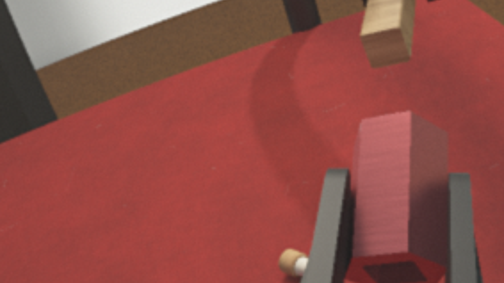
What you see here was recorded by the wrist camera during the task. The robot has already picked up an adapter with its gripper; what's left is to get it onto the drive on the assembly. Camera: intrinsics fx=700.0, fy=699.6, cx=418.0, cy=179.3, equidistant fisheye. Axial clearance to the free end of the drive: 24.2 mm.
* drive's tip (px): (385, 48)
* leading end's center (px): (399, 138)
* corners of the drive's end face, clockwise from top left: (359, 35), (399, 26), (411, 61), (372, 69)
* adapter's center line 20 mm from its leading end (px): (396, 225)
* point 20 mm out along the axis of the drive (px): (377, 100)
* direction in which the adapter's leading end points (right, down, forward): [0.01, -0.86, 0.52]
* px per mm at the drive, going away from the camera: 3.7
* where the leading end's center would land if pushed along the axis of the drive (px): (406, 72)
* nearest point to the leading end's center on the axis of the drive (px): (376, 112)
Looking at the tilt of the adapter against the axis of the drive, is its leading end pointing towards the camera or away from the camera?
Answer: towards
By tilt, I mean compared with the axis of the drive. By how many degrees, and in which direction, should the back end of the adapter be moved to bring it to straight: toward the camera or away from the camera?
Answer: 16°, toward the camera
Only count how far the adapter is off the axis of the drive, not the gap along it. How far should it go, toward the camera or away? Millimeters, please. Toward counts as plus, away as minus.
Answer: +6.0 mm
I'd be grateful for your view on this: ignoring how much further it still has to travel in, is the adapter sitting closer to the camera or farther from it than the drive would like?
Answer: farther
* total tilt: 16 degrees
